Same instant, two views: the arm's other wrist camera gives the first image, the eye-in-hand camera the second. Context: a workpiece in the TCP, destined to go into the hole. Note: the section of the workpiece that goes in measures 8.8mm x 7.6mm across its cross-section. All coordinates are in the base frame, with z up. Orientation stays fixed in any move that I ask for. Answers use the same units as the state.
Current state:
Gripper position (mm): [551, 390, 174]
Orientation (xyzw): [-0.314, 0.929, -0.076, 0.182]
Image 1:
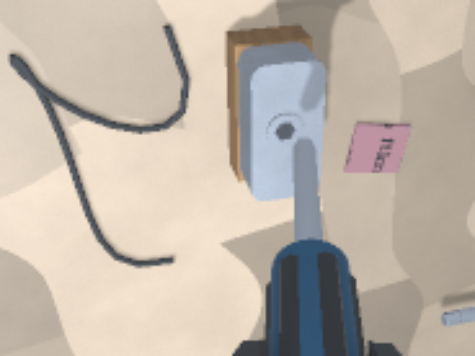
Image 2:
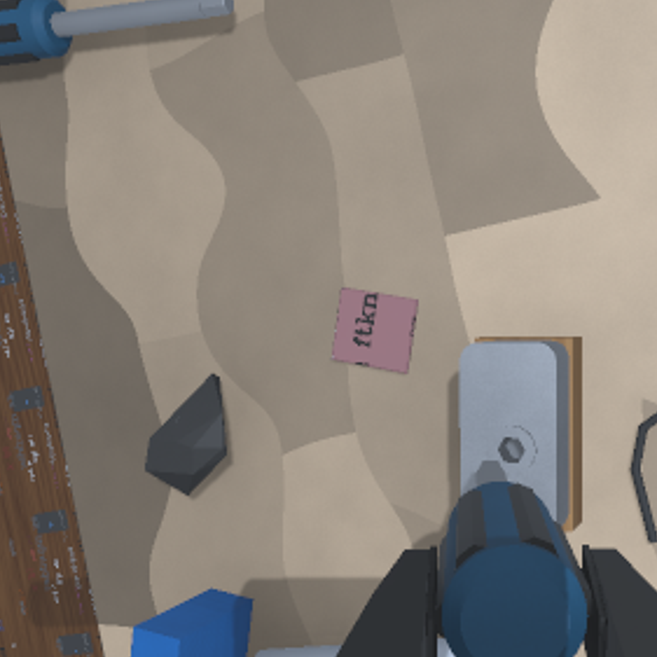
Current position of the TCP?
[551, 390, 174]
